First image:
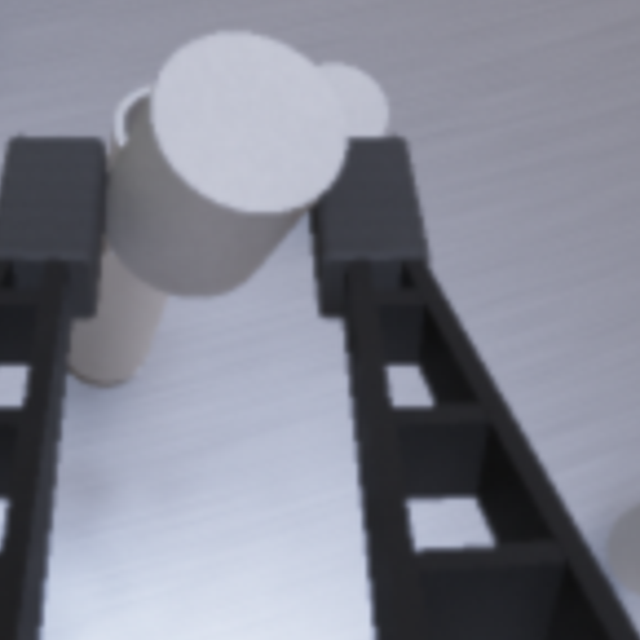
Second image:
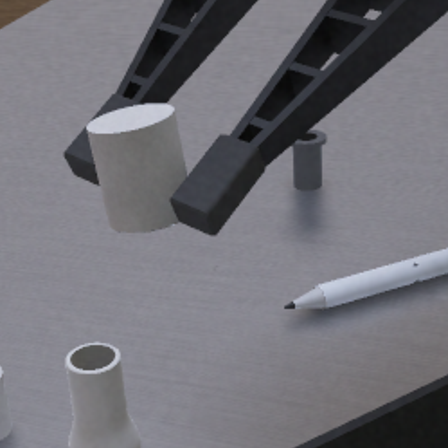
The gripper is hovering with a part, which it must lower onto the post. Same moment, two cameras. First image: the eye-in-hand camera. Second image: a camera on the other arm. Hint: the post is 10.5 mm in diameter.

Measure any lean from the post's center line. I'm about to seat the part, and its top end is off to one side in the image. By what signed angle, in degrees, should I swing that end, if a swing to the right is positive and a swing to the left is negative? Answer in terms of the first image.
-7.1°

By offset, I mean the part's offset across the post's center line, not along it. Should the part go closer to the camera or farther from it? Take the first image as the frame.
Farther

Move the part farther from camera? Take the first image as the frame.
Yes

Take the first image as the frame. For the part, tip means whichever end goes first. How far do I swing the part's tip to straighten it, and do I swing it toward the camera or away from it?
2.6°, away from the camera

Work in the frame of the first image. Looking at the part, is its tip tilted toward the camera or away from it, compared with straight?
toward

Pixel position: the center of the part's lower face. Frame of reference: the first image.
(186, 216)

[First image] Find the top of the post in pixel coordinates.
(161, 126)

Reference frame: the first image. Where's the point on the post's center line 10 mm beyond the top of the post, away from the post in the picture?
(172, 83)

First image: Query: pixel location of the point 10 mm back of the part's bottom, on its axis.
(217, 170)

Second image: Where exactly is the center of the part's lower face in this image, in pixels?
(151, 216)

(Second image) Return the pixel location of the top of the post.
(92, 357)

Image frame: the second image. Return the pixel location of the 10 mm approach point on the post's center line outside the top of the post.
(86, 311)

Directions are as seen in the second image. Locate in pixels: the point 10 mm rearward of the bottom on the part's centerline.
(140, 167)

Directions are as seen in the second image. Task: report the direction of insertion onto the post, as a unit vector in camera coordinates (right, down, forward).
[0.12, 0.89, 0.45]

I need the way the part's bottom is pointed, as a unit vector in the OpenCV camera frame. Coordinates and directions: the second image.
[0.22, 0.90, 0.37]

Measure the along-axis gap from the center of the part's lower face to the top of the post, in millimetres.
20.8

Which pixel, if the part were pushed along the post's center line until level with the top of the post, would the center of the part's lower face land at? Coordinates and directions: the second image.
(160, 309)

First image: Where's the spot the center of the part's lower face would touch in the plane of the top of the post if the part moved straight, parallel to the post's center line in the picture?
(160, 294)
